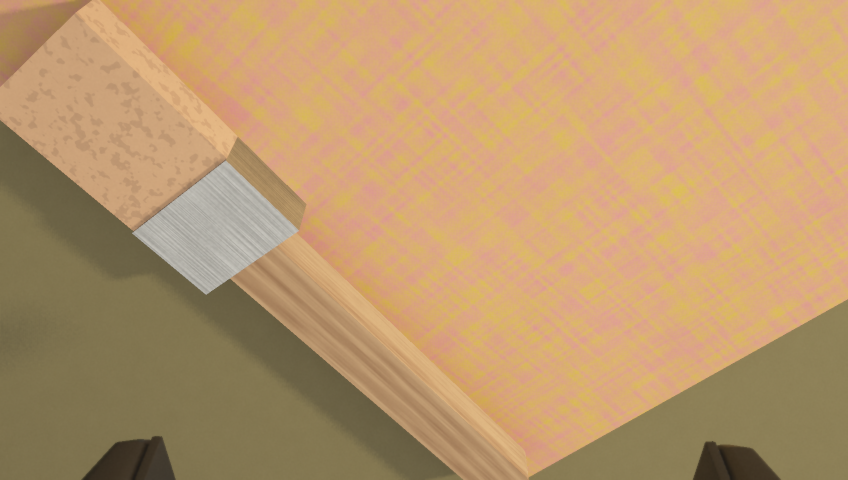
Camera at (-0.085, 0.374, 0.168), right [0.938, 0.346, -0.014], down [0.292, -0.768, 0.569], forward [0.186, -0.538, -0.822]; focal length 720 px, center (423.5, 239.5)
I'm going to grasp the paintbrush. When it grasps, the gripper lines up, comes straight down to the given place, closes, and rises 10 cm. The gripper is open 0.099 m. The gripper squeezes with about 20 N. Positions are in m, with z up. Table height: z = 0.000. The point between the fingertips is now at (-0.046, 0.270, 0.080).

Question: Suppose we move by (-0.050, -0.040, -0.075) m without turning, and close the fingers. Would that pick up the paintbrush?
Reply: Yes

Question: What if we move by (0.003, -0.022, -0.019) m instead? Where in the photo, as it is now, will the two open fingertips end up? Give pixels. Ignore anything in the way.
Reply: (193, 448) and (629, 453)

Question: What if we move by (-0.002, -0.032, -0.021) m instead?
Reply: (169, 464) and (588, 468)

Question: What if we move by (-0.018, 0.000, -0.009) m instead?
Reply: (89, 396) and (599, 401)
